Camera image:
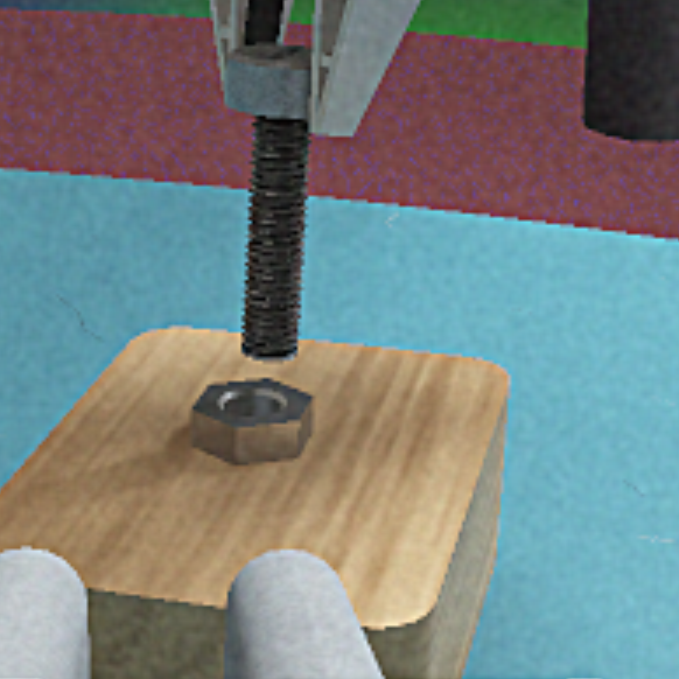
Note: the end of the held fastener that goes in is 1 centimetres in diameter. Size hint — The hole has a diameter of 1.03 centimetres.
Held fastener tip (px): [269, 353]
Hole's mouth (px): [252, 402]
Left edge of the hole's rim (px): [222, 402]
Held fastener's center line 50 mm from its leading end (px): [285, 64]
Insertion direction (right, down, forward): [0.02, 0.86, 0.50]
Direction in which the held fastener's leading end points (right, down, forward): [-0.04, 0.89, 0.46]
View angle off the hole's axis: 66°
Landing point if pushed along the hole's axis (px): [269, 400]
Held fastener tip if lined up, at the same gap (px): [252, 355]

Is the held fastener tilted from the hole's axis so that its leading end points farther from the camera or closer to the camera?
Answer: Closer

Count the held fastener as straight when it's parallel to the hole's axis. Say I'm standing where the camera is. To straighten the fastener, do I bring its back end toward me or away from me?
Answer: Toward

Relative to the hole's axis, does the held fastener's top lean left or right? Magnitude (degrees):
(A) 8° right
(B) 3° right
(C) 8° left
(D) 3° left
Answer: B

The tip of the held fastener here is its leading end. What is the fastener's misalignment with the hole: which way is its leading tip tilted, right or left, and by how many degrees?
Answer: Left, 3 degrees
